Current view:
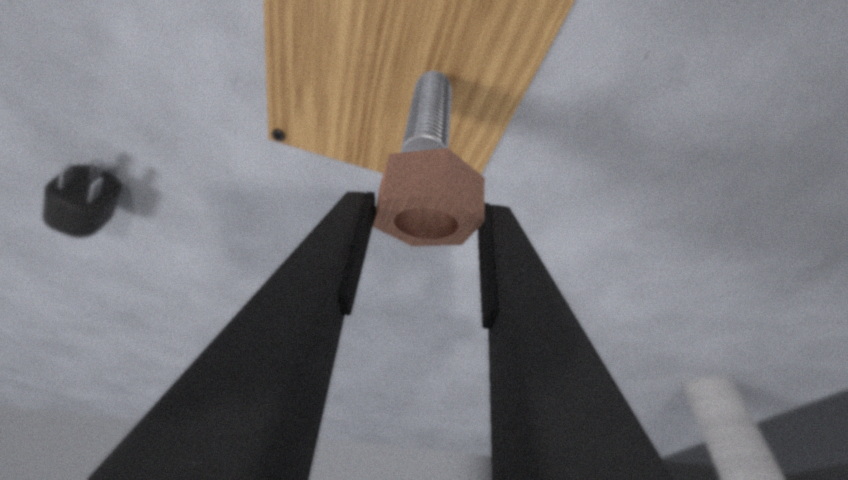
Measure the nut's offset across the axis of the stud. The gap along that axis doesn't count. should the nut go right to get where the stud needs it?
no
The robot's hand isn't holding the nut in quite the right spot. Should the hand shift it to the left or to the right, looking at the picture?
It should shift it to the left.
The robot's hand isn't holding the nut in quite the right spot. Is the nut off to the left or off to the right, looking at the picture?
It's off to the right.
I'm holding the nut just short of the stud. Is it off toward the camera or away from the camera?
It's off toward the camera.
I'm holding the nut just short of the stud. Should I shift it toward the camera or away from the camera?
I should shift it away from the camera.
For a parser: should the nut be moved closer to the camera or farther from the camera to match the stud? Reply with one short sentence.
It should be moved farther from the camera.
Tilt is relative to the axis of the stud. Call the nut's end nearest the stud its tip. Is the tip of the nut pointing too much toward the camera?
Yes
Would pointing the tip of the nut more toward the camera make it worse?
Yes
